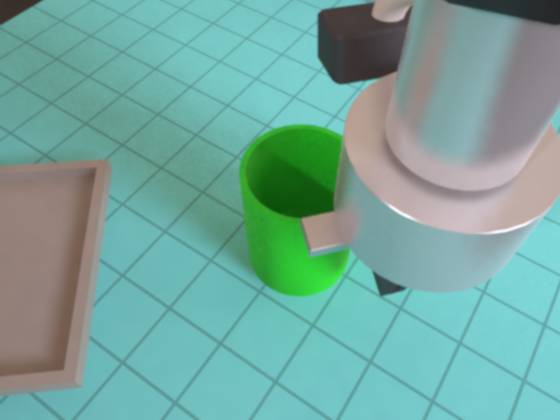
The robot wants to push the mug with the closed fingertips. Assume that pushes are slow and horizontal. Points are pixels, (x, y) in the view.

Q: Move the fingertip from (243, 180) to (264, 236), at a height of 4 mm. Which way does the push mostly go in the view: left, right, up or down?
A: down

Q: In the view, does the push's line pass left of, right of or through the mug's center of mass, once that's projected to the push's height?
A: Left of it

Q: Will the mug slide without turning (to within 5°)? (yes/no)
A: no
